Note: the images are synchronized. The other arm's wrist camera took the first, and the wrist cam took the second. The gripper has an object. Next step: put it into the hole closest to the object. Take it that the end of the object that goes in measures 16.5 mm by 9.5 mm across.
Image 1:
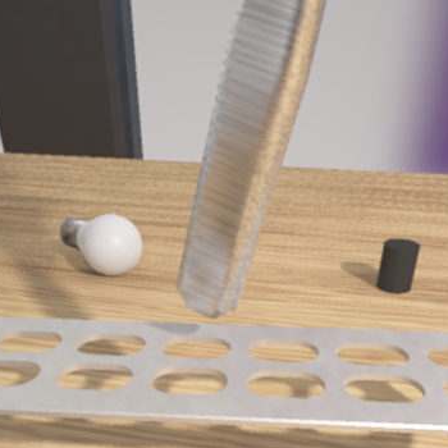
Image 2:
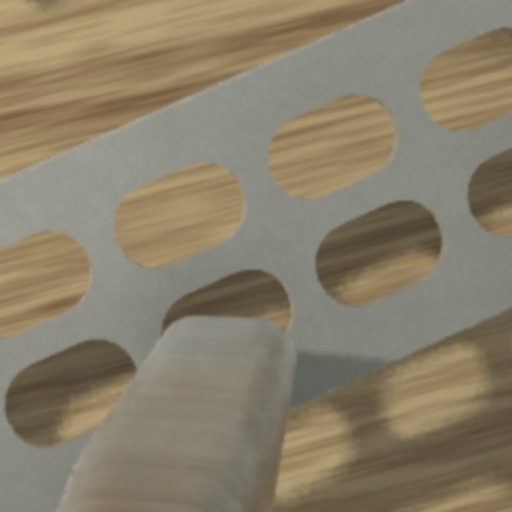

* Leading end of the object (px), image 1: (203, 308)
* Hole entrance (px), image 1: (196, 347)
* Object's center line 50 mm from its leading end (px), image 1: (260, 87)
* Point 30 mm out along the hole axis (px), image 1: (192, 233)
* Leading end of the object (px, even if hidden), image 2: (229, 349)
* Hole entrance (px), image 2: (227, 323)
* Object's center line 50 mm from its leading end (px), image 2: (177, 475)
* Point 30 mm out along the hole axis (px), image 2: (276, 375)
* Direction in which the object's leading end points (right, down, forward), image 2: [0.23, 0.05, 0.97]
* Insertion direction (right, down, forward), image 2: [-0.03, 0.06, 1.00]
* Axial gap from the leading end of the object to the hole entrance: 11.2 mm
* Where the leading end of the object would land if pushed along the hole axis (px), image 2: (214, 331)
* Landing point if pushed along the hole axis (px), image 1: (204, 347)
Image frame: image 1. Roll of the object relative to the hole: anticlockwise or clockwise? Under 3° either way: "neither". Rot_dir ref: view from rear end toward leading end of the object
Clockwise
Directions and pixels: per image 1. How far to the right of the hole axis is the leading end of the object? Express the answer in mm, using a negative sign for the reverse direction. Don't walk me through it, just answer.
2.1
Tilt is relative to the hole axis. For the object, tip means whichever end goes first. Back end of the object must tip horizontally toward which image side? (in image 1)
Left
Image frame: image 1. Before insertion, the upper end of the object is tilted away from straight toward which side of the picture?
Right
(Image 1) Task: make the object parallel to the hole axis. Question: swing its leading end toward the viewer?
Yes
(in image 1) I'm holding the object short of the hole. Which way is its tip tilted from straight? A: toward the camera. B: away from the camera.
B
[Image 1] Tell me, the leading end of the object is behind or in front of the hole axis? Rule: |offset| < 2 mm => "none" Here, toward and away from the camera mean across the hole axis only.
none
